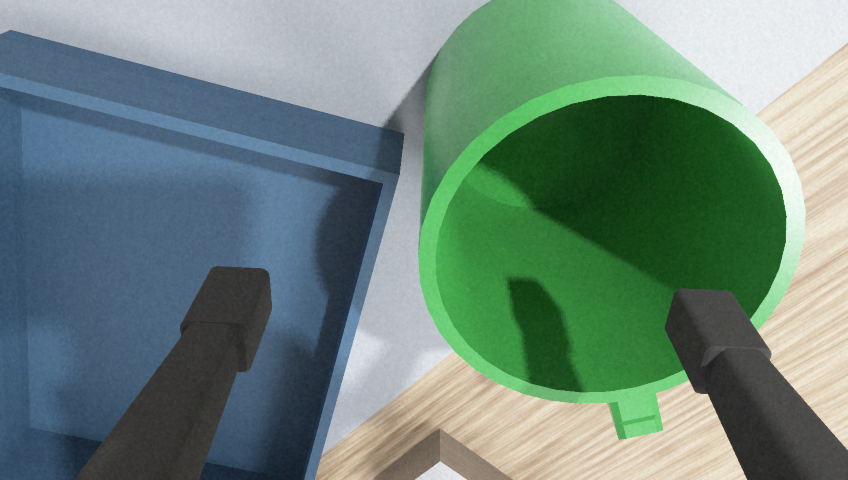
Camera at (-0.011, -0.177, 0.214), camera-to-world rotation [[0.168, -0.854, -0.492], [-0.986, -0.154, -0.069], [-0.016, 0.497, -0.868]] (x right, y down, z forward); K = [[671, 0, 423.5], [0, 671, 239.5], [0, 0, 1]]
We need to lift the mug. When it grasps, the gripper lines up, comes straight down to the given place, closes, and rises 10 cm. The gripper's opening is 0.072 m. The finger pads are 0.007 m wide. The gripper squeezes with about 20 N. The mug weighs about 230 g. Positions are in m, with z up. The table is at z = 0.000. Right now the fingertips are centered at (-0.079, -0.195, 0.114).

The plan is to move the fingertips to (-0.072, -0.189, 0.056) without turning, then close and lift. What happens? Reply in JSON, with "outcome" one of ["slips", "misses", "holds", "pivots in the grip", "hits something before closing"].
{"outcome": "holds"}

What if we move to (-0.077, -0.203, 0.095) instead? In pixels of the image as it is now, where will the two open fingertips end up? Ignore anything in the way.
(332, 235) and (683, 252)
